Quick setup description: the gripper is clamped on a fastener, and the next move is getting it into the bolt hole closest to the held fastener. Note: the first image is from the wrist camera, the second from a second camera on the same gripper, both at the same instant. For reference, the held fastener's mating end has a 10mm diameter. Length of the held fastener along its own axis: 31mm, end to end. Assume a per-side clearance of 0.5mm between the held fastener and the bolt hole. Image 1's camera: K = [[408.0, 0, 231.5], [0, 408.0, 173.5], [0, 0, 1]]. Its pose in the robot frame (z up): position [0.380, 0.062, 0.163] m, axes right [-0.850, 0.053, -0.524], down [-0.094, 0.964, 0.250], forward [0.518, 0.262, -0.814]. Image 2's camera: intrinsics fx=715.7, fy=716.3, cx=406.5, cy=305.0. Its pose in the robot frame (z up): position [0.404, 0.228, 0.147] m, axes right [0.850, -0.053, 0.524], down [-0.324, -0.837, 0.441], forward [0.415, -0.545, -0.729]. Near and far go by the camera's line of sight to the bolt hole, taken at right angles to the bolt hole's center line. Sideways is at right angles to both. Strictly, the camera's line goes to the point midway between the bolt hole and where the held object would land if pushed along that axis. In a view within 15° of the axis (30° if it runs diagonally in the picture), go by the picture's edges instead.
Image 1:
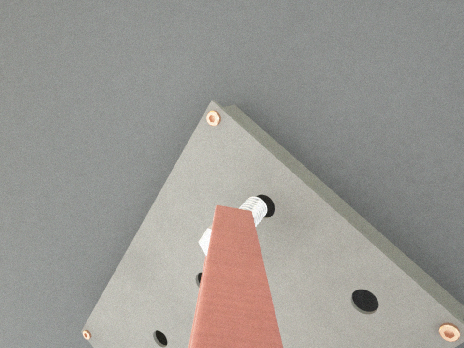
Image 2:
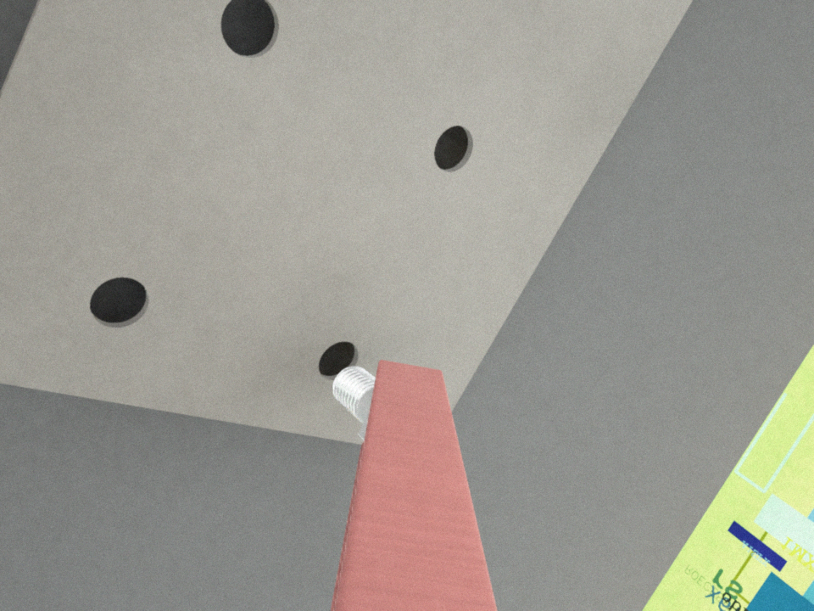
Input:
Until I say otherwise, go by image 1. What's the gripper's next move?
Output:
Swing the fastener's tail end 10 degrees toward the top of the picture and 7 degrees toward the viewer, pivoting on its tip. Move the fastener 2 mm toward the bottom of the picture and 2 mm away from the viewer. Then slide it straight in.
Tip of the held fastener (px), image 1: [257, 206]
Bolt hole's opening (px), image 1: [263, 206]
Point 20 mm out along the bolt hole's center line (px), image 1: [239, 222]
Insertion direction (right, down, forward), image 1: [0.52, -0.25, 0.81]
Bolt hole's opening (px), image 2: [338, 360]
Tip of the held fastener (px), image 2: [350, 384]
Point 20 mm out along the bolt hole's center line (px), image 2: [379, 405]
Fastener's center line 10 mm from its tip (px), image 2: [369, 400]
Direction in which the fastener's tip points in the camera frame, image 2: [-0.49, -0.26, 0.83]
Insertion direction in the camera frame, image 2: [-0.52, -0.44, 0.73]
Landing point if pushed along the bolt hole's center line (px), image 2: [337, 370]
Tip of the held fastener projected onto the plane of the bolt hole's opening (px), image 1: [264, 201]
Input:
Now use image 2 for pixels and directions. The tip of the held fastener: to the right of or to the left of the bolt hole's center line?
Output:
Left
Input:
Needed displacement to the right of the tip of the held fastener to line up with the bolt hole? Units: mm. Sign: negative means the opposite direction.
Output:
2
